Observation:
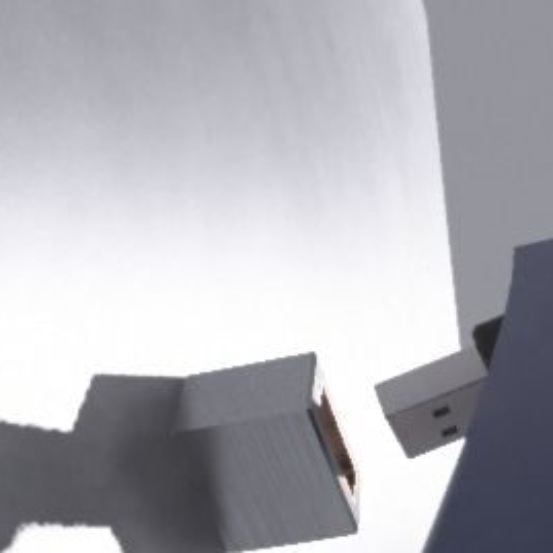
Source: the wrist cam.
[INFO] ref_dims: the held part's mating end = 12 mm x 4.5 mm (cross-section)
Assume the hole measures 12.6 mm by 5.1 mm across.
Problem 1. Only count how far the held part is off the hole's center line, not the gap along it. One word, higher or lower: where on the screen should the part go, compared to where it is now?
lower

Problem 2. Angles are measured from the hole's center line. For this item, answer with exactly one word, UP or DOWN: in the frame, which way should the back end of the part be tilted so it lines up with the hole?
DOWN

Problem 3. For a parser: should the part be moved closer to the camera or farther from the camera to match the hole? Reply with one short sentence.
It should be moved closer to the camera.

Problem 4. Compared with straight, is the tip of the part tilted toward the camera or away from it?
The tip is tilted 6° toward the camera.
